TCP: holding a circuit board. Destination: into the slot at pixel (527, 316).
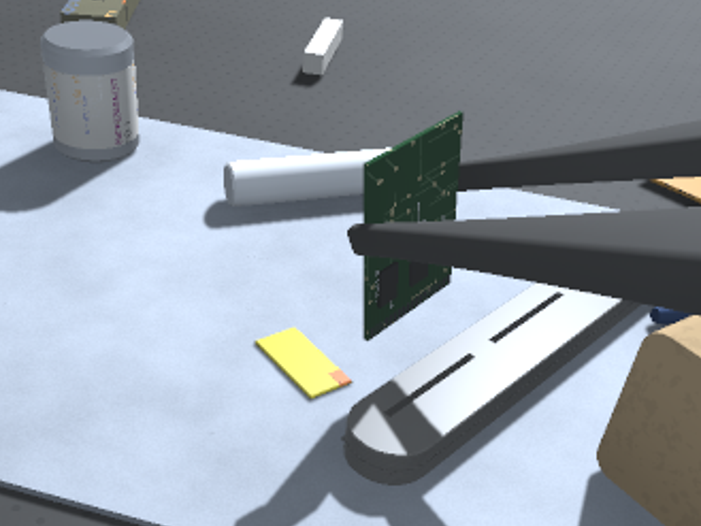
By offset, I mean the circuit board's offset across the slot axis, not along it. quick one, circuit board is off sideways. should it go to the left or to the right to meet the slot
to the right
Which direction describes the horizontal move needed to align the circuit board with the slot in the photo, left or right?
Right
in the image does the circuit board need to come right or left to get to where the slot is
right
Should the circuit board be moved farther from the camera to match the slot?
Yes
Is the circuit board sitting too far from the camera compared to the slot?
No
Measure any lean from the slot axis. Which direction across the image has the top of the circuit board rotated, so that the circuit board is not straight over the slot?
Left
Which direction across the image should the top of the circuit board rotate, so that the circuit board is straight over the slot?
Right
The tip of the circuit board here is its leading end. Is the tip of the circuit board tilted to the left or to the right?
The tip is tilted to the right.
